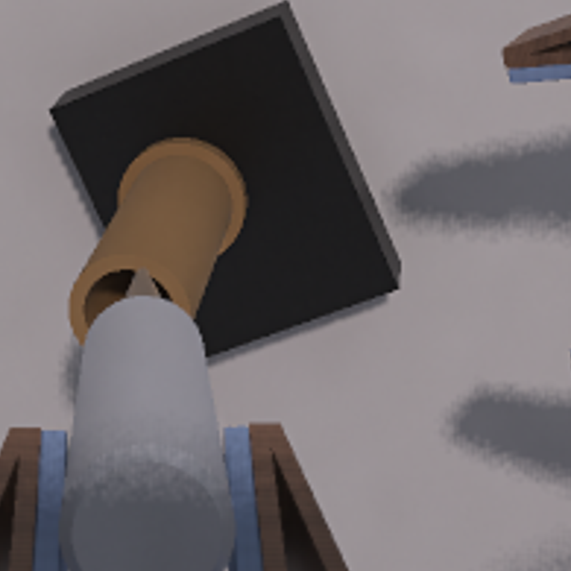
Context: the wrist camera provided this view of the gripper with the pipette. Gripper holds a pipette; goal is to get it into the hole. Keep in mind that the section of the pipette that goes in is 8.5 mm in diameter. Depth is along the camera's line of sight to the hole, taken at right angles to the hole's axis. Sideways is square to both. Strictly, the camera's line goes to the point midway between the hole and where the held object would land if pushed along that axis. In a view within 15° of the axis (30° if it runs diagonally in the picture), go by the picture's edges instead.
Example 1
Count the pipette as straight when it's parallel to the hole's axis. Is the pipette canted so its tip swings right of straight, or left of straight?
Left
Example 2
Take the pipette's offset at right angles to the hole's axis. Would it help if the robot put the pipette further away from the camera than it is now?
Yes
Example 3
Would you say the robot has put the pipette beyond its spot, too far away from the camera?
No
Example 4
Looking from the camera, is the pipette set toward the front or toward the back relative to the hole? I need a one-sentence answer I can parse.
It is set toward the front.
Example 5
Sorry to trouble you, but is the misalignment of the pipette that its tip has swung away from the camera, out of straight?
Yes
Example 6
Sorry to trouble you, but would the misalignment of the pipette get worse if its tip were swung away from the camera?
Yes
